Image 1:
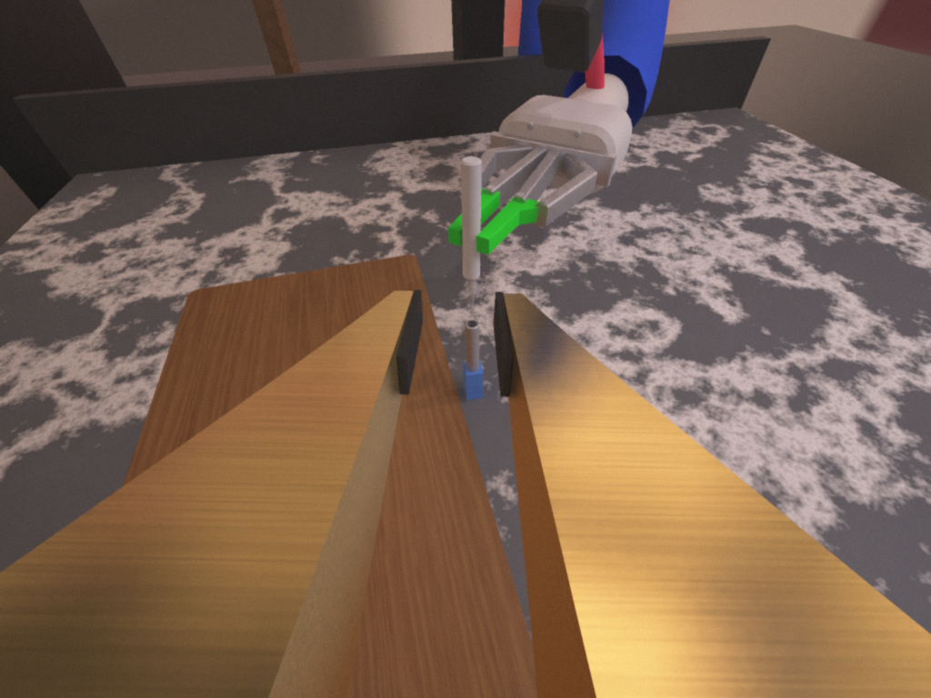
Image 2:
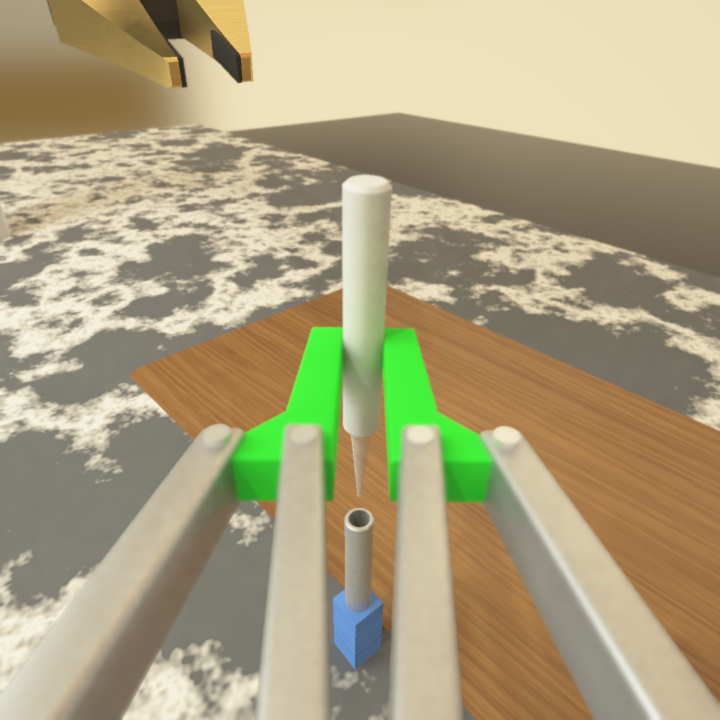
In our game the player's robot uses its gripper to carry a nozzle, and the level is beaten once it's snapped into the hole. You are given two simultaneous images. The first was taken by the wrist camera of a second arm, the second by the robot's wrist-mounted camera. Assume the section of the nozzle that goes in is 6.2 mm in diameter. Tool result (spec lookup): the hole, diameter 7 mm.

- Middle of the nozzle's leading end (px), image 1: [471, 313]
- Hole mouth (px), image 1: [472, 323]
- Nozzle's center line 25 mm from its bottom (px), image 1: [471, 281]
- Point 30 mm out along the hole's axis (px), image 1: [471, 288]
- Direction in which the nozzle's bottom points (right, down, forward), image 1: [0.01, 0.71, 0.71]
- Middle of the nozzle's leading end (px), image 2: [359, 495]
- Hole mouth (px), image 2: [359, 518]
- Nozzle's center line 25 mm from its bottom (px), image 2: [361, 437]
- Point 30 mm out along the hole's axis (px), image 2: [360, 449]
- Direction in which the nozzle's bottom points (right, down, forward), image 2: [-0.03, 0.81, 0.58]
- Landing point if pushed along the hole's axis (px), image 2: [359, 516]
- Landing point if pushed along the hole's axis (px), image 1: [471, 324]
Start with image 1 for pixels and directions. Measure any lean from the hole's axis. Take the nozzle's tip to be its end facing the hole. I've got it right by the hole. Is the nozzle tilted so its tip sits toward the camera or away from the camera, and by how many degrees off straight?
Tip toward the camera, 2°
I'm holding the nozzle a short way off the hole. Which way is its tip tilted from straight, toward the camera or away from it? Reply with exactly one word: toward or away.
toward
